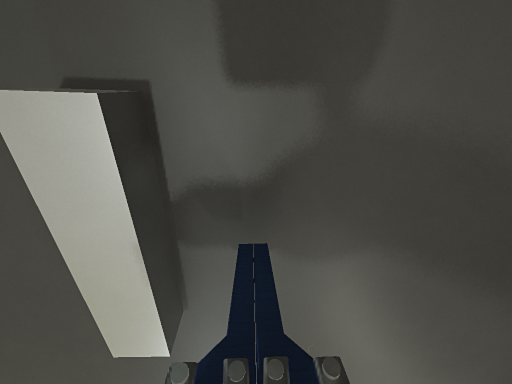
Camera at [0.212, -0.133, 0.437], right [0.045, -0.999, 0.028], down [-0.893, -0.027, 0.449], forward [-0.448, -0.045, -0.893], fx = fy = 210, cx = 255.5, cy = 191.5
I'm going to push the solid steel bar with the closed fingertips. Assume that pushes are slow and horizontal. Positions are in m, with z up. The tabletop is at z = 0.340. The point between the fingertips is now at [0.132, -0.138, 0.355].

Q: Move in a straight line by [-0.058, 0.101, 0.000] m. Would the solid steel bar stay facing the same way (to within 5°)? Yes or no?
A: No
